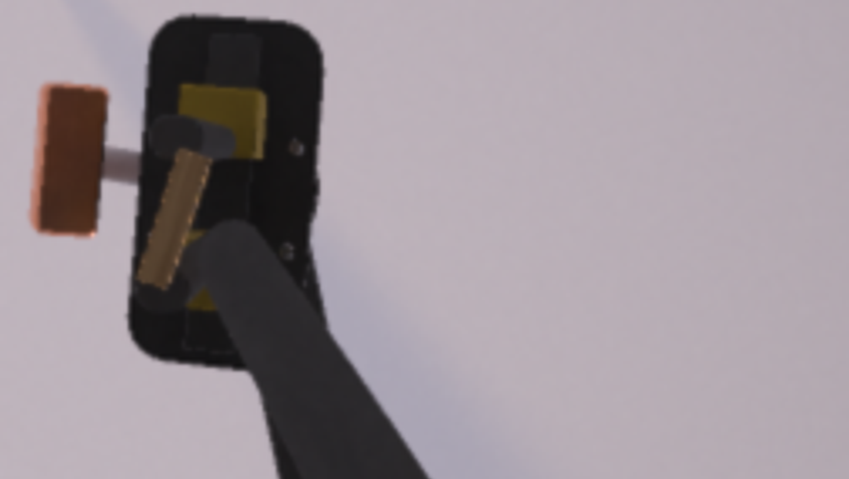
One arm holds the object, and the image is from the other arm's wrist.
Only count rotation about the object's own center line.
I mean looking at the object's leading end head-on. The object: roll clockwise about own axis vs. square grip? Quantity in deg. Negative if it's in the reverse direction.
+13
